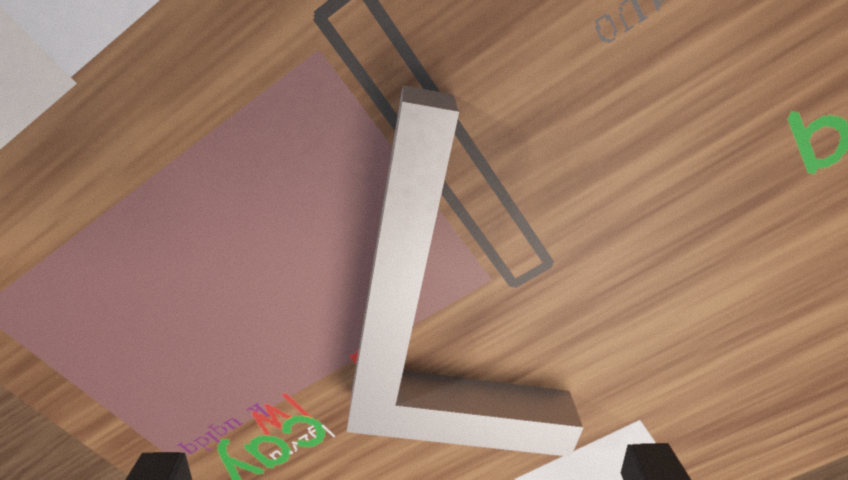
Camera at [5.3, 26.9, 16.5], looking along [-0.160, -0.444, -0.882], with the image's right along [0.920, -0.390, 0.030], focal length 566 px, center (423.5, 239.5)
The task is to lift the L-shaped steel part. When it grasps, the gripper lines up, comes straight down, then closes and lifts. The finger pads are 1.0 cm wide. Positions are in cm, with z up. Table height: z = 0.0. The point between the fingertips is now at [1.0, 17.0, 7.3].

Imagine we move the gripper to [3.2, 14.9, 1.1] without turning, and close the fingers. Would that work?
Yes.
